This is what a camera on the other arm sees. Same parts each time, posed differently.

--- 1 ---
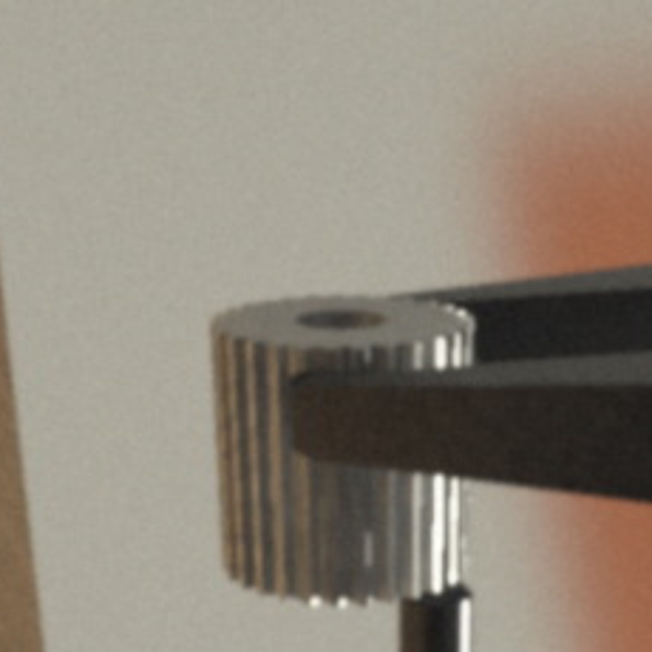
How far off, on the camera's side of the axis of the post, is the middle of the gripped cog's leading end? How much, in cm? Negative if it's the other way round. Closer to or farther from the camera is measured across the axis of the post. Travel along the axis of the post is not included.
0.30

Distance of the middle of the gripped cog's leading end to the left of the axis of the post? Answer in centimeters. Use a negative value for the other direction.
0.82

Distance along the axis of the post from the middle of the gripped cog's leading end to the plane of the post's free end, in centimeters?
0.32 cm

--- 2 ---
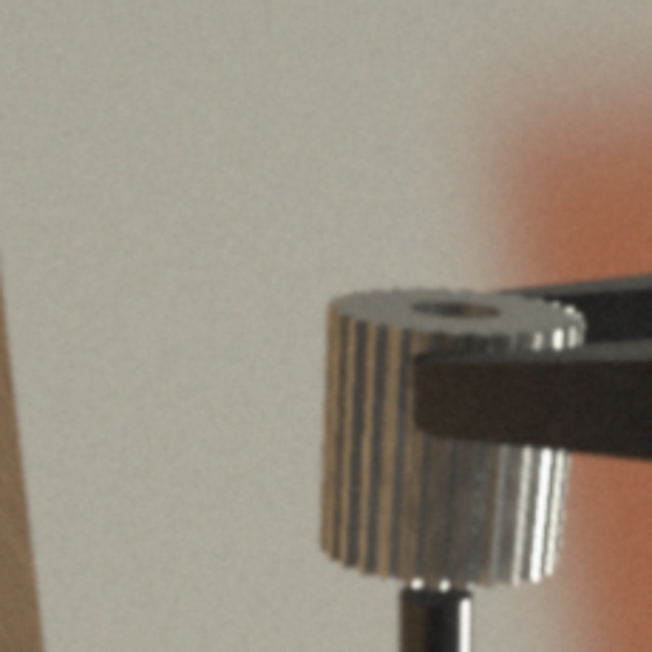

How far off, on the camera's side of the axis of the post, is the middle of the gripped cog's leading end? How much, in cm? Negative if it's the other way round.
0.04

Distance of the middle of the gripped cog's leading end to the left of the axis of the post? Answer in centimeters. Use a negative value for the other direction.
-0.03

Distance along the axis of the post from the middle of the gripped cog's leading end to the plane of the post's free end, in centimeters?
0.35 cm

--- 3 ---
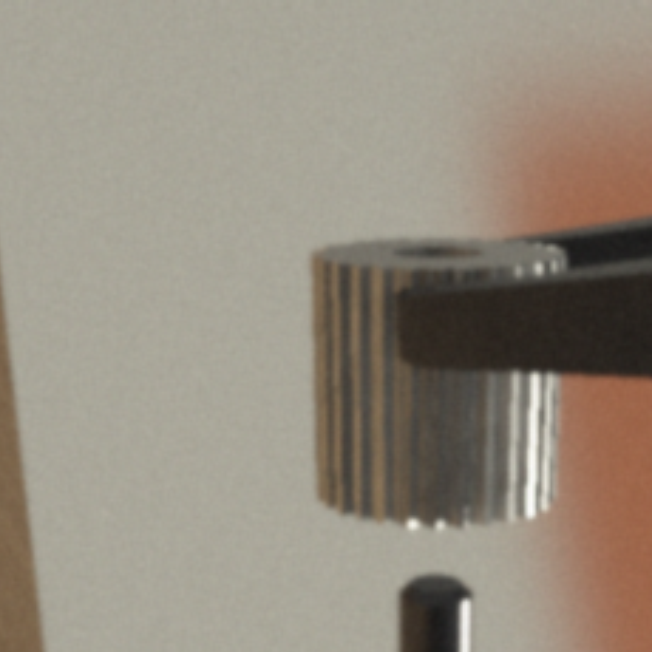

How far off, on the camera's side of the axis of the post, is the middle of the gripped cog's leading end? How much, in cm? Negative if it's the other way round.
-0.25

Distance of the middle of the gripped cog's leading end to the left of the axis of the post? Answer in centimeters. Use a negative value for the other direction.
0.01

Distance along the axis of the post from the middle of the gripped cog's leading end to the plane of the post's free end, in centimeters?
0.77 cm

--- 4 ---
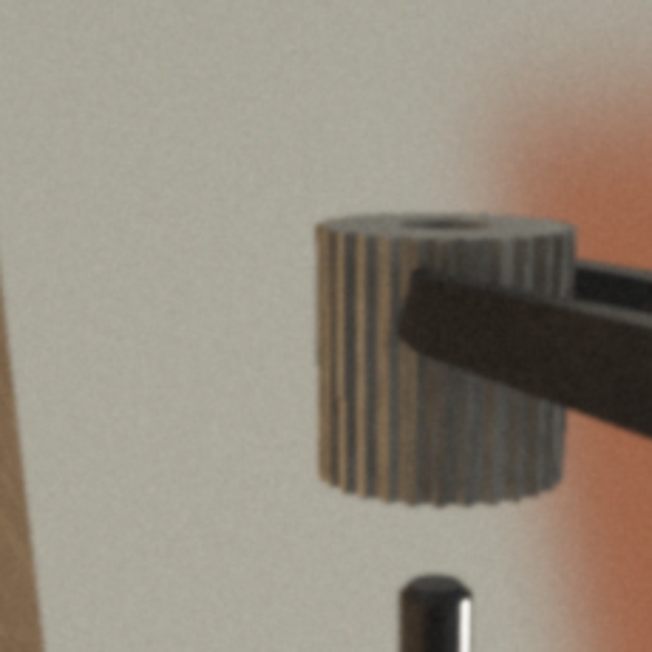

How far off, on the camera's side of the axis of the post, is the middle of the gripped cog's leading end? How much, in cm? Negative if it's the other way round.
0.02

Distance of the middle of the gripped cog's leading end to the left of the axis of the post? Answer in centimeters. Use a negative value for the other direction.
-0.03

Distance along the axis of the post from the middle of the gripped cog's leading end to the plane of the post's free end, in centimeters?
1.03 cm

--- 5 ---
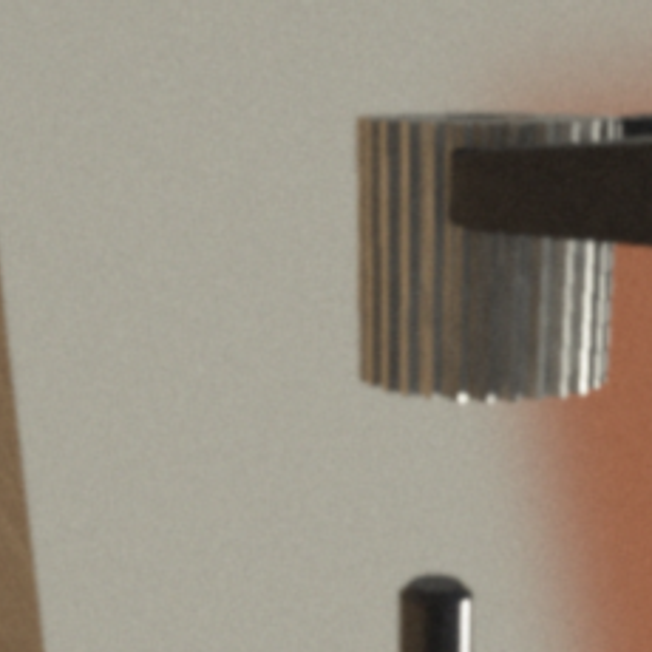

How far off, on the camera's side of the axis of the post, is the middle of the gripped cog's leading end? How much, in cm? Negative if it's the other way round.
-0.22

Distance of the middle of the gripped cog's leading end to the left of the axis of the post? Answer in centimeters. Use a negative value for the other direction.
-0.38

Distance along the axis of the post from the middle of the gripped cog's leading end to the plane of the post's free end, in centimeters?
1.85 cm

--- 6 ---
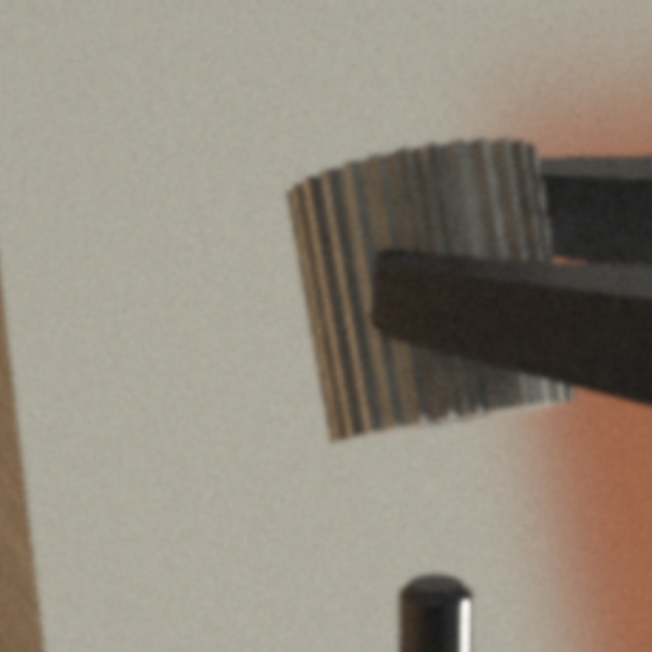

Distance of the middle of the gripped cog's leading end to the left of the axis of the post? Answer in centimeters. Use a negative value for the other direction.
-0.13

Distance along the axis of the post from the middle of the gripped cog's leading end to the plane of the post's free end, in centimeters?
1.49 cm

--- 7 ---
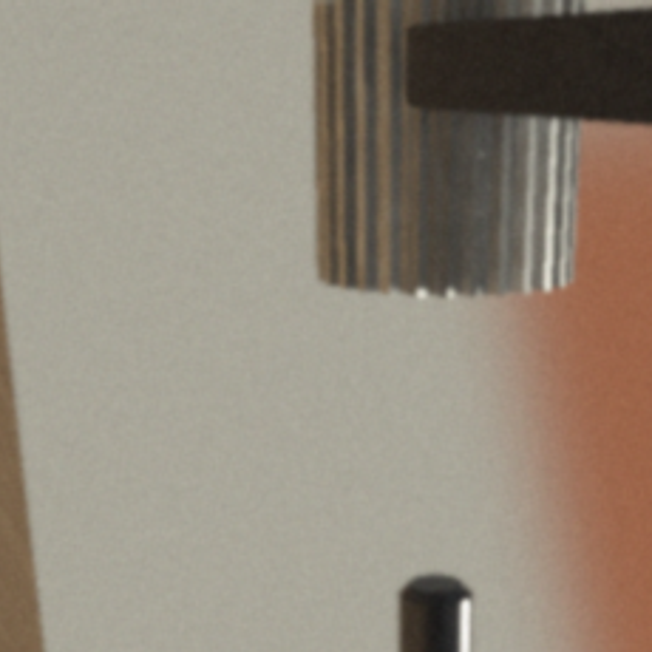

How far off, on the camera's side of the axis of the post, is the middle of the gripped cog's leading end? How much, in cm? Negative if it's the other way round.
-0.12

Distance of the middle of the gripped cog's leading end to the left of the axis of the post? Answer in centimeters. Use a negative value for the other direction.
-0.05

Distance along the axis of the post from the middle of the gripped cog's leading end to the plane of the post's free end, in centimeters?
2.70 cm

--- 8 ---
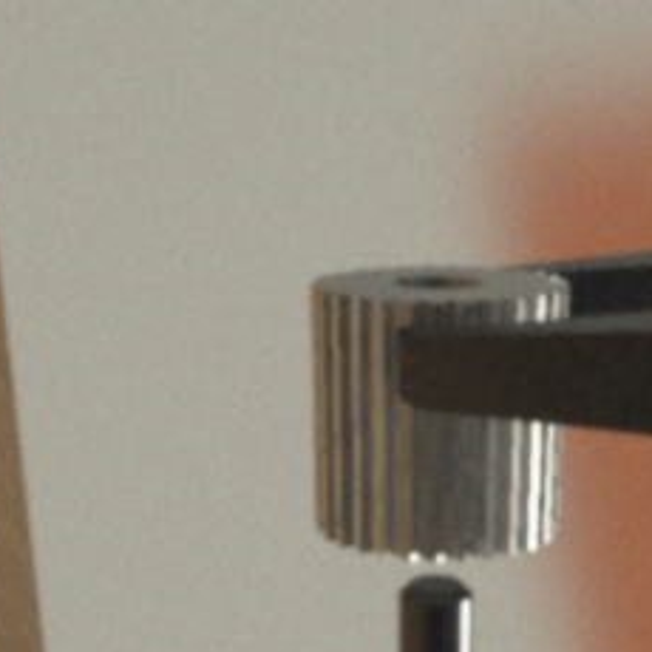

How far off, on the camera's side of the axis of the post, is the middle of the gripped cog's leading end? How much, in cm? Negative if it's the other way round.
0.00

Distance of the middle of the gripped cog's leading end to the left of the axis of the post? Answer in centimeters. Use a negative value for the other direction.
0.00

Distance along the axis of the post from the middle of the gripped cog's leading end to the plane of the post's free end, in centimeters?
0.56 cm
